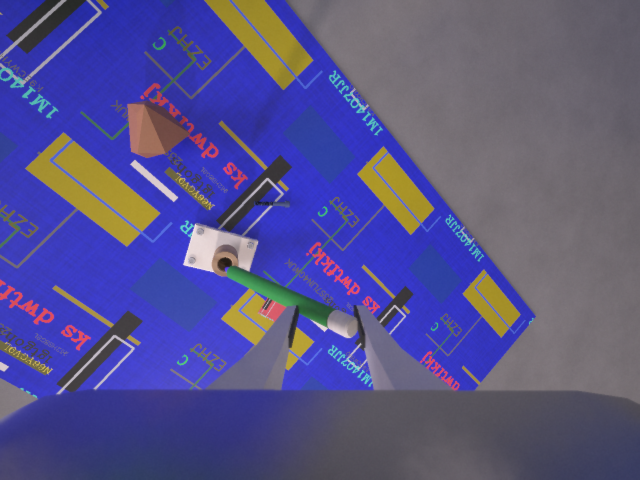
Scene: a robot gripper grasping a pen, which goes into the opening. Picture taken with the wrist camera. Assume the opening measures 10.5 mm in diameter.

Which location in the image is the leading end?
(224, 268)
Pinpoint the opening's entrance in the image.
(225, 264)
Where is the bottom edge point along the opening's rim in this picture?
(225, 271)
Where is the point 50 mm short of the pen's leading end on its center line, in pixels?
(262, 286)
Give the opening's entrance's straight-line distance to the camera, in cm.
24.4 cm
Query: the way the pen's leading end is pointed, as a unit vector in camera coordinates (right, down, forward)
[-0.68, -0.15, 0.72]
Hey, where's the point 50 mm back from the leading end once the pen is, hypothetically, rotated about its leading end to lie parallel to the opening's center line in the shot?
(222, 288)
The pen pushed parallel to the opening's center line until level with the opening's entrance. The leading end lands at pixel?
(225, 265)
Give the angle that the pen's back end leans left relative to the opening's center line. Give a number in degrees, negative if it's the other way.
-27.1
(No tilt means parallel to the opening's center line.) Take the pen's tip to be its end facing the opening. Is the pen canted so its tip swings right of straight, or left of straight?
Left
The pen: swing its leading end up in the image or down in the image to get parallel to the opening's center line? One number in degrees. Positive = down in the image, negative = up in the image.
2.5
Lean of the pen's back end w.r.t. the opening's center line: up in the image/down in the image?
Down
